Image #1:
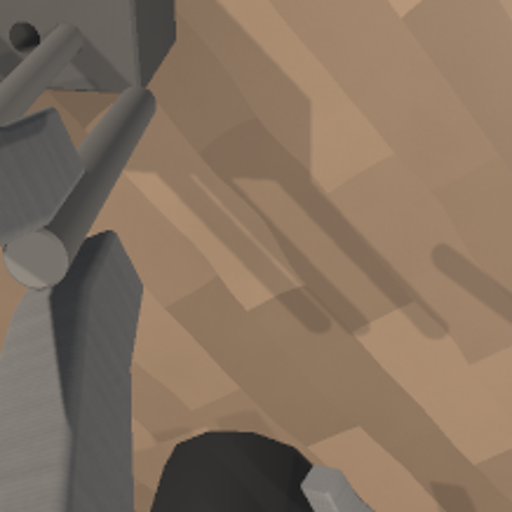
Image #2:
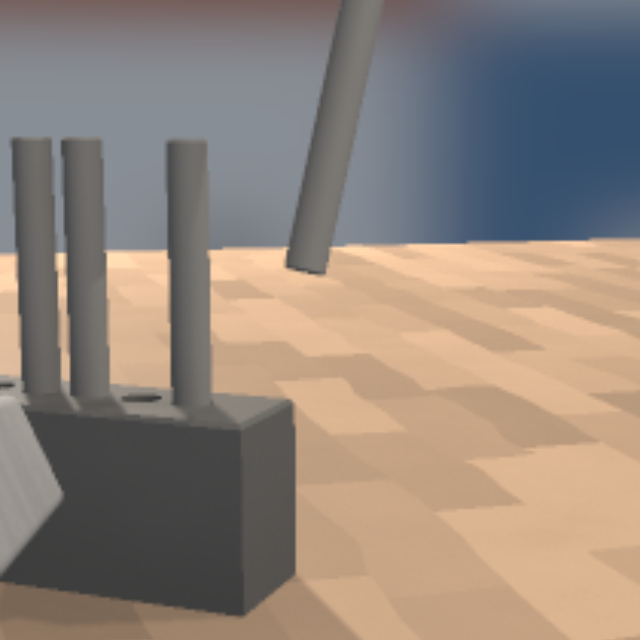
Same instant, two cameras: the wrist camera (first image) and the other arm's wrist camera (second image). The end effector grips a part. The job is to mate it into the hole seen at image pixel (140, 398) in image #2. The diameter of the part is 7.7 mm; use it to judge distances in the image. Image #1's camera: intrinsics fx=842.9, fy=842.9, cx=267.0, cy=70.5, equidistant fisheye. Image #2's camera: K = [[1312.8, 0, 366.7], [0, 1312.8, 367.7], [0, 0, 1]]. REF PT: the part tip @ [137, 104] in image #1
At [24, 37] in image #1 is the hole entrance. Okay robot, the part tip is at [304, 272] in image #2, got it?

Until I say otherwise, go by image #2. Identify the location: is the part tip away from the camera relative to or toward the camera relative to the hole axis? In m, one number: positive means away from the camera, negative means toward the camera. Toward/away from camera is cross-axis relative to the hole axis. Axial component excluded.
-0.0182

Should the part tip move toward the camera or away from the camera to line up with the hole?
away

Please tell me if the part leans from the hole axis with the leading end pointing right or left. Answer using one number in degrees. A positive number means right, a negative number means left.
-13

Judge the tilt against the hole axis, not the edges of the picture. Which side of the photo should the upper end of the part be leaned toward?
The left.

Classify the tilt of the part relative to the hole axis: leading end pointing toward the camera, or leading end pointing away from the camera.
toward

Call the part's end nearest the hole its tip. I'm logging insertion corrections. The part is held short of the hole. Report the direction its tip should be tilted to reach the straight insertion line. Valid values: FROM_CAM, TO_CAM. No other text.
FROM_CAM

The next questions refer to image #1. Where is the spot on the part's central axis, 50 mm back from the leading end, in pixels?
[85, 181]

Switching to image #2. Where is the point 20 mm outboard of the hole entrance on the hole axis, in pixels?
[137, 297]

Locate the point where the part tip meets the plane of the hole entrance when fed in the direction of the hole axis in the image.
[304, 416]

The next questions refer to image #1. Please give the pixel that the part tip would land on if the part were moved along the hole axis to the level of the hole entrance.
[169, 53]

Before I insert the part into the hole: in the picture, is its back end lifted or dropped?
Lifted

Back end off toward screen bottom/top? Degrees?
Toward screen top, 13°
